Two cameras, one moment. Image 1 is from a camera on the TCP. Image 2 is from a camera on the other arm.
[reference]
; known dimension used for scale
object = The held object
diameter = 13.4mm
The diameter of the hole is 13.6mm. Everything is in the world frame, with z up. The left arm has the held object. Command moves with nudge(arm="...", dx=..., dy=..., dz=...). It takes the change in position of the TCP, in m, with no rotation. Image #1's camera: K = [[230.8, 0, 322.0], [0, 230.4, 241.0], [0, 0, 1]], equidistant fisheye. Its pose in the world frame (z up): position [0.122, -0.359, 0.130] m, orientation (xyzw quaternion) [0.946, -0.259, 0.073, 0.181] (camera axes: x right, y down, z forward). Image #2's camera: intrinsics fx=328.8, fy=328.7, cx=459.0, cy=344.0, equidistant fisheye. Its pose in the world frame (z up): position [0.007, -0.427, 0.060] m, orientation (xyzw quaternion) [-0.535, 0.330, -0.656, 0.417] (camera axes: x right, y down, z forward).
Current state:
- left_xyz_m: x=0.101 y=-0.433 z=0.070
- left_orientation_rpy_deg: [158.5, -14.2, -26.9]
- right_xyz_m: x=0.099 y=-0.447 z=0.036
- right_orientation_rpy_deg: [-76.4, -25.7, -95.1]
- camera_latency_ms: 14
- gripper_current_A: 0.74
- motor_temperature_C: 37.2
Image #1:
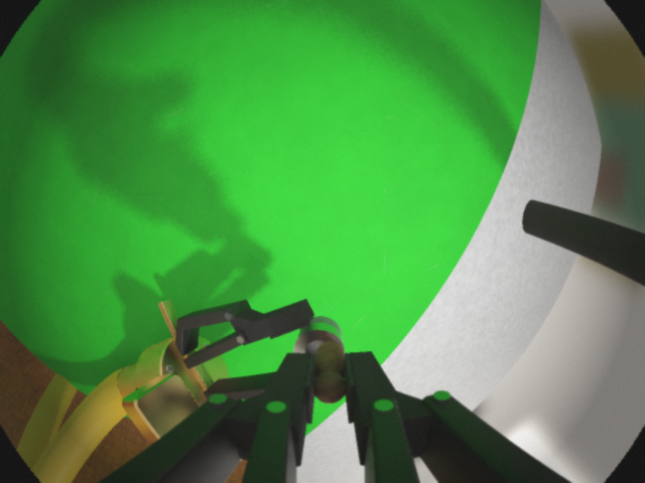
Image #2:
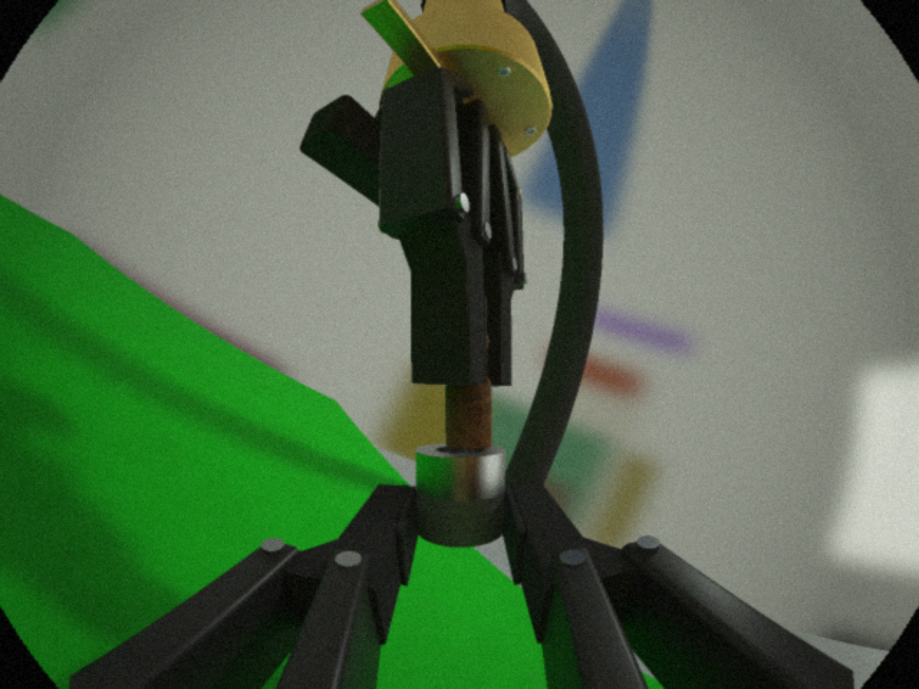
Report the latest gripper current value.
0.74 A

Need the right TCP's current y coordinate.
-0.447
